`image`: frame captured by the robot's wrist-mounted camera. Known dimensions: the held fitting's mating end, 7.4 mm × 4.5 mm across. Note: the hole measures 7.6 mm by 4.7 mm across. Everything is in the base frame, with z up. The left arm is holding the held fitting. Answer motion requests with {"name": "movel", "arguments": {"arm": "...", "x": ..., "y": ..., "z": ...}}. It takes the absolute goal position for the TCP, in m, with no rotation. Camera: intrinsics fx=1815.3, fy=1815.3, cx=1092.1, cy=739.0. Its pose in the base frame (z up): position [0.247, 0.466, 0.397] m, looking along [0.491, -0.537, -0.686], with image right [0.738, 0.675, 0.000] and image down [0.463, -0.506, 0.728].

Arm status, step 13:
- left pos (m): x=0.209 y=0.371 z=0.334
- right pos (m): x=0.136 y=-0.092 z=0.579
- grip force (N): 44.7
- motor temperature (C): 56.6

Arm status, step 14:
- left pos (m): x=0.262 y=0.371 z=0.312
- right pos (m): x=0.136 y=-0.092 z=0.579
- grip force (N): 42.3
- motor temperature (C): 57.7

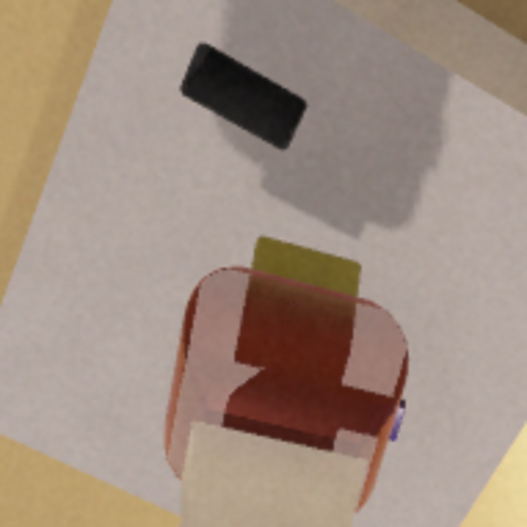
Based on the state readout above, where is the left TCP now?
x=0.262 y=0.371 z=0.312
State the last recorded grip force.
42.3 N
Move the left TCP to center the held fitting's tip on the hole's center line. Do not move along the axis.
{"name": "movel", "arguments": {"arm": "left", "x": 0.253, "y": 0.378, "z": 0.312}}
